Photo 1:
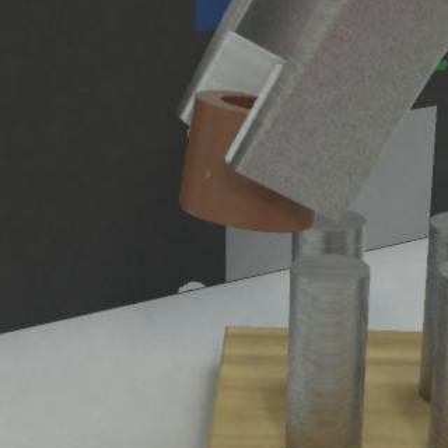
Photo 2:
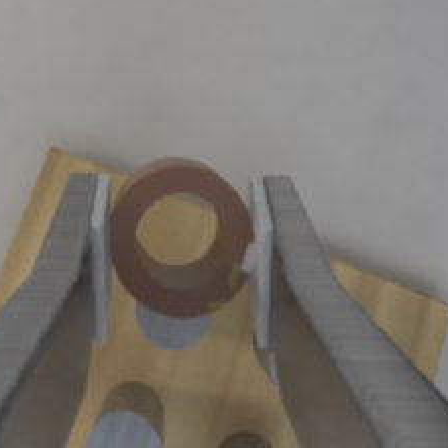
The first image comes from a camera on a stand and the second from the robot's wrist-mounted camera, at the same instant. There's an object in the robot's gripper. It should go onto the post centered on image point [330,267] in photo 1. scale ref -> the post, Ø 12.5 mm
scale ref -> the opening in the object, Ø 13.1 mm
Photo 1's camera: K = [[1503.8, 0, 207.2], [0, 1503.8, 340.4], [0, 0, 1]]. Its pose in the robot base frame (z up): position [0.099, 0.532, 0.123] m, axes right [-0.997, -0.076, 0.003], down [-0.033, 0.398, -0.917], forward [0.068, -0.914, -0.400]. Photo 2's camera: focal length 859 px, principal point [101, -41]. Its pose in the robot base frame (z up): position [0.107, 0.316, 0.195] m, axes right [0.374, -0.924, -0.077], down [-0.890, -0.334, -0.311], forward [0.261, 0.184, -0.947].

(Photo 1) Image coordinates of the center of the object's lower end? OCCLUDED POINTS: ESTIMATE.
[246, 214]
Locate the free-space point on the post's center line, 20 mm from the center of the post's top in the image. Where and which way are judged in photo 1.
[334, 143]
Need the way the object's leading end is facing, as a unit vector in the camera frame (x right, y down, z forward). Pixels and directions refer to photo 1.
[-0.15, 0.94, 0.31]
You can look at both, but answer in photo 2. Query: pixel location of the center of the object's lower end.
[175, 222]
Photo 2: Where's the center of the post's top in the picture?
[173, 309]
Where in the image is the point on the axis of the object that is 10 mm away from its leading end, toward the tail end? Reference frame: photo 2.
[179, 233]
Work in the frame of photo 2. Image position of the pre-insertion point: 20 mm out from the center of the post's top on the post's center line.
[173, 320]
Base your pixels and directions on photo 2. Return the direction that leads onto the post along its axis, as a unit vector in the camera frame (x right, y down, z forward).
[0.08, 0.31, 0.95]
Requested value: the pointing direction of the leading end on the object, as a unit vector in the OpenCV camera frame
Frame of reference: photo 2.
[0.03, 0.15, 0.99]
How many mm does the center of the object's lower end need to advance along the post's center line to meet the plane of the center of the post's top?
10.0 mm
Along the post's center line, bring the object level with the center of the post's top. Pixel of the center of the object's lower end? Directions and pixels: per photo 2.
[175, 223]
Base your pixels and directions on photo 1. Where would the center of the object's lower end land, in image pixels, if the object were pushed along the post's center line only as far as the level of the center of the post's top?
[245, 275]
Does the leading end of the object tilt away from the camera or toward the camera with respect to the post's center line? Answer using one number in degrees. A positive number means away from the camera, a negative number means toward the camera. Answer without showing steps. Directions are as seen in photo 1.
-6
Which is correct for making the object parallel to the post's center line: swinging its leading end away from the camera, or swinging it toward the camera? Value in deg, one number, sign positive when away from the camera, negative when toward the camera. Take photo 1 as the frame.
6
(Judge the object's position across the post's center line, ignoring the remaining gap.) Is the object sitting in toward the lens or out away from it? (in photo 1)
in
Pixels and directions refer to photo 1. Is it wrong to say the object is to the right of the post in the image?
Yes
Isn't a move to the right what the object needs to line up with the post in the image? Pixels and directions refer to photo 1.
Yes
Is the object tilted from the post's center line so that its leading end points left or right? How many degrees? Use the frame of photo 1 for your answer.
8° left
